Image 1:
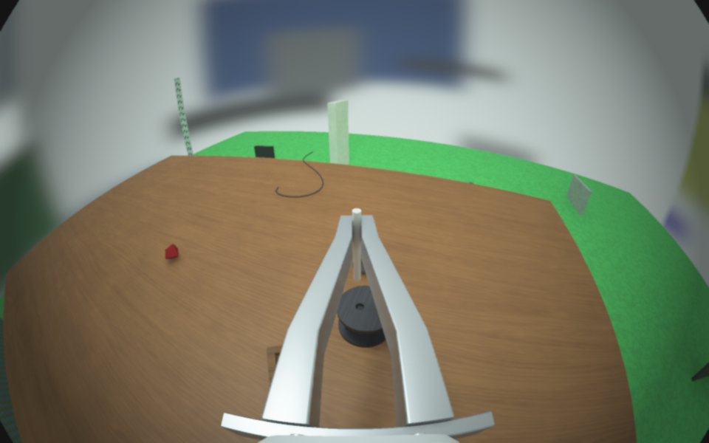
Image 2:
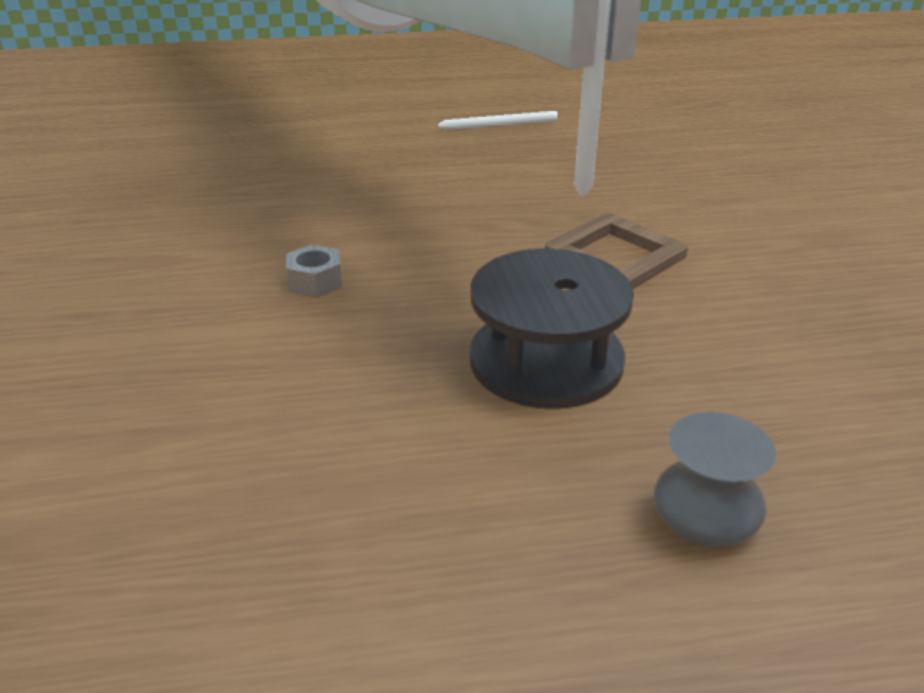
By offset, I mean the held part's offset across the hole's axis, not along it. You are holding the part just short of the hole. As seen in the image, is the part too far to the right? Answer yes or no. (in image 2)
Yes
